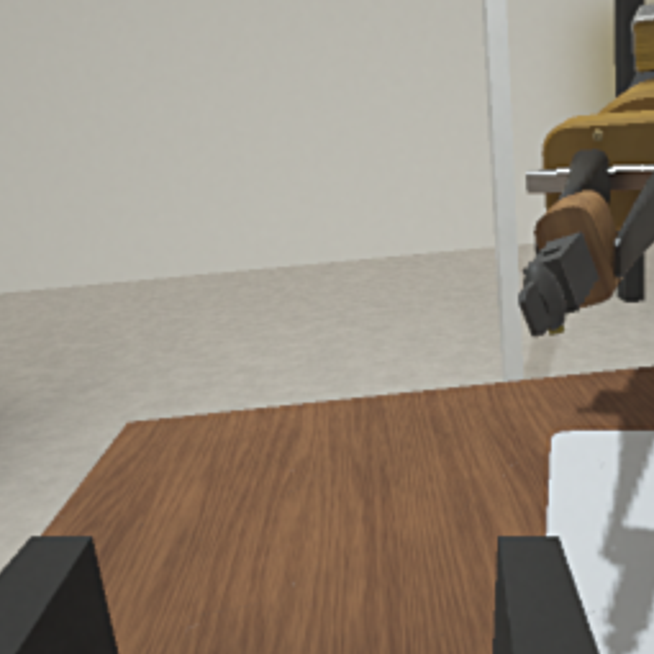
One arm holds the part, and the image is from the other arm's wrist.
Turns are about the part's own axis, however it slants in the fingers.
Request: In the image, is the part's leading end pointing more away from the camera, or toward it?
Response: toward

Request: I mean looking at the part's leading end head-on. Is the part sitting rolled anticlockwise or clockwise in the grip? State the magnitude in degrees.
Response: anticlockwise, 18 degrees

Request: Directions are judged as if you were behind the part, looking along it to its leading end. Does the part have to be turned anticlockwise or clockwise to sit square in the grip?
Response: anticlockwise

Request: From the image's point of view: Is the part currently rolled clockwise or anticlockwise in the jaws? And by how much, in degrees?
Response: anticlockwise, 18 degrees
